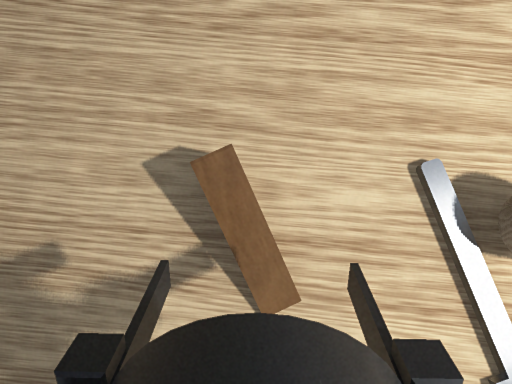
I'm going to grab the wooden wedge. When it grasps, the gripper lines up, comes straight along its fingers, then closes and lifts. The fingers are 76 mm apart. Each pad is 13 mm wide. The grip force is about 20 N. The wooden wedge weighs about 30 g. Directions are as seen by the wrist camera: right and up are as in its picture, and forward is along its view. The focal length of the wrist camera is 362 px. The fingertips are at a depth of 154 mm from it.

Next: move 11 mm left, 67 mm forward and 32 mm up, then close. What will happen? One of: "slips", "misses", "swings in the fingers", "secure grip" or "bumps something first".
secure grip

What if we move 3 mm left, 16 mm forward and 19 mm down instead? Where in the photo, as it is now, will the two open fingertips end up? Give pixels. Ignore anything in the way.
(171, 304) and (332, 307)

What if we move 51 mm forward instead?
(191, 252) and (325, 254)

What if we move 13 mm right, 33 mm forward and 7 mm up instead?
(210, 243) and (356, 246)

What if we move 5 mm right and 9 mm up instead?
(182, 250) and (360, 253)

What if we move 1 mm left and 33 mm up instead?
(168, 195) and (346, 198)

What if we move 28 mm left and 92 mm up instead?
(104, 58) and (282, 59)

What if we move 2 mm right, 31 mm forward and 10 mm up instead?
(189, 239) and (337, 241)

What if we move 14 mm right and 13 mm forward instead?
(206, 265) and (370, 268)
